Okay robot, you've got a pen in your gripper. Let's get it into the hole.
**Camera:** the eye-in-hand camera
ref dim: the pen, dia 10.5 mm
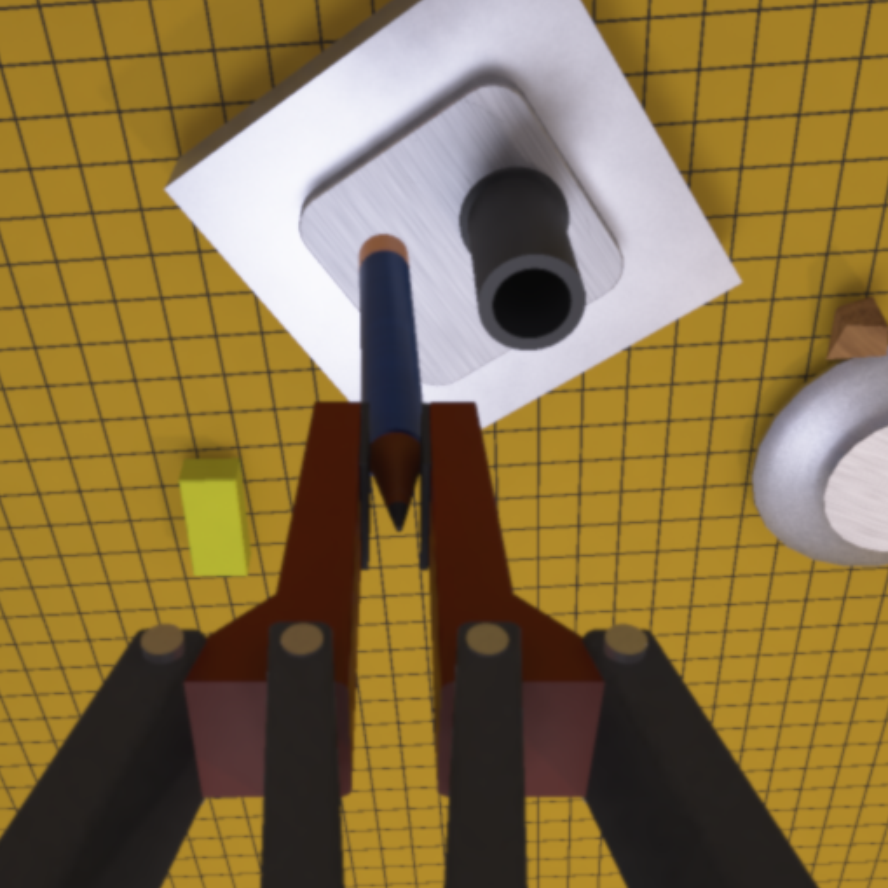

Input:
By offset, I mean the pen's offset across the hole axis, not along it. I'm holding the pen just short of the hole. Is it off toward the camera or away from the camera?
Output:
It's off toward the camera.

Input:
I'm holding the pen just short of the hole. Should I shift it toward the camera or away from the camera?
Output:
I should shift it away from the camera.

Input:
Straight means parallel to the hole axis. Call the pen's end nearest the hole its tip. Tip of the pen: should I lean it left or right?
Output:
Right.

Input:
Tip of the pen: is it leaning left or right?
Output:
Left.

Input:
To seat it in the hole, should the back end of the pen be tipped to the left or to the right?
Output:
left

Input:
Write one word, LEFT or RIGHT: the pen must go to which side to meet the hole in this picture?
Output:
RIGHT
